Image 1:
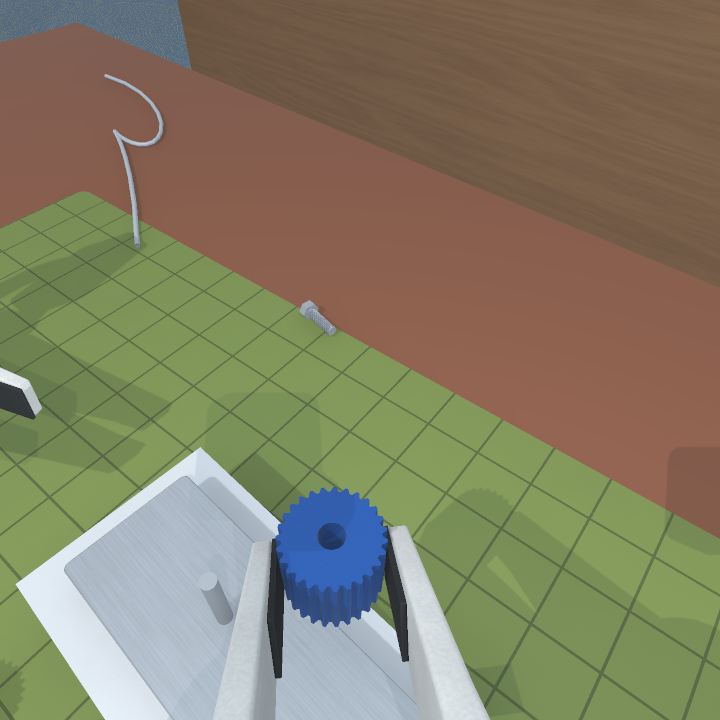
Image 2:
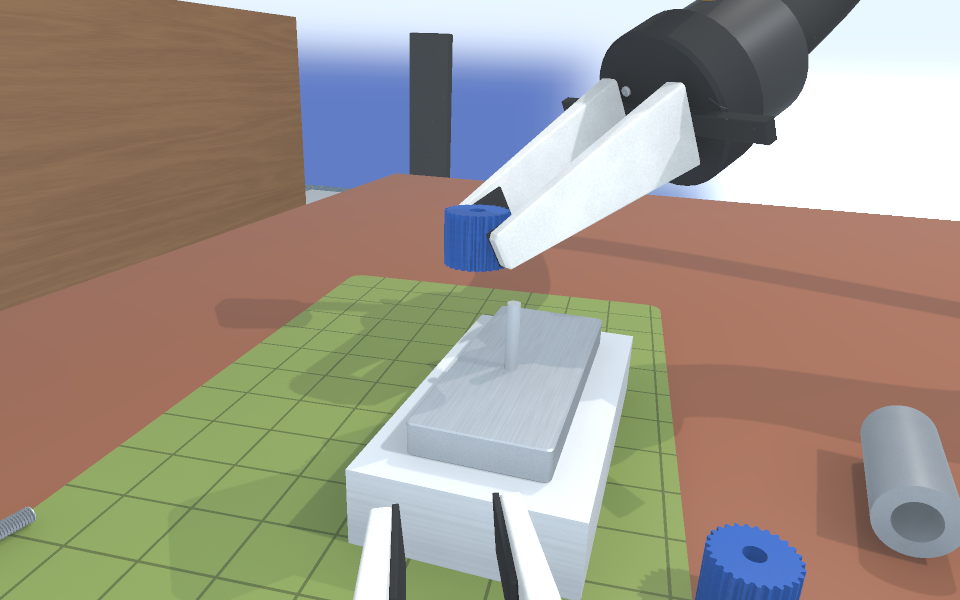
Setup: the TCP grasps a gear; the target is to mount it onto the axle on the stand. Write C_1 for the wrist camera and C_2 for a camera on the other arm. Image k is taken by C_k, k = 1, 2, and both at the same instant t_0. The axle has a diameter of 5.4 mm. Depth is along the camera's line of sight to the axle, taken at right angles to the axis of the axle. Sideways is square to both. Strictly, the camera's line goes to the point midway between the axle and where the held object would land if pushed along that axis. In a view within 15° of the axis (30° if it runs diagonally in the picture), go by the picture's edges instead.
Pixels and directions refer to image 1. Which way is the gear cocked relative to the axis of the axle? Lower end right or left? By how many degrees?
1° left
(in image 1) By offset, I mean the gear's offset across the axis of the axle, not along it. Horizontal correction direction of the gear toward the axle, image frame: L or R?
L
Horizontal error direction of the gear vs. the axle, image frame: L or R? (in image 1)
R
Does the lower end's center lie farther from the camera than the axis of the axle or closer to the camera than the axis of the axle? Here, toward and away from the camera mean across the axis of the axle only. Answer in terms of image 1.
Closer
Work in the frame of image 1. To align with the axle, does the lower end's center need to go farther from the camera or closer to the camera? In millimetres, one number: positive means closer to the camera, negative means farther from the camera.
-14.0
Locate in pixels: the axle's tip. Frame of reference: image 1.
[207, 581]
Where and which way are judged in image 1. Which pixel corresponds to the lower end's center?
[333, 574]
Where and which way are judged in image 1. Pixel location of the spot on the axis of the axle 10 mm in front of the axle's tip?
[200, 566]
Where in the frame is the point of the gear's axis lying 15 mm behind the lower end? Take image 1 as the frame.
[332, 550]
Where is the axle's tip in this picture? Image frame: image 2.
[514, 303]
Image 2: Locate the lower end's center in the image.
[476, 263]
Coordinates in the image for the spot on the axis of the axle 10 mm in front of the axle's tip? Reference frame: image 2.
[515, 278]
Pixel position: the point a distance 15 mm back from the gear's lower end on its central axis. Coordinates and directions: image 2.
[477, 229]
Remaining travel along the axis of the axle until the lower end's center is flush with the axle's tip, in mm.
5.8 mm
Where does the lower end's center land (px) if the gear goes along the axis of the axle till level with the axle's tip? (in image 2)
[475, 276]
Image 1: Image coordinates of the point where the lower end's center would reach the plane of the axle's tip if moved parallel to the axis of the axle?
[333, 583]
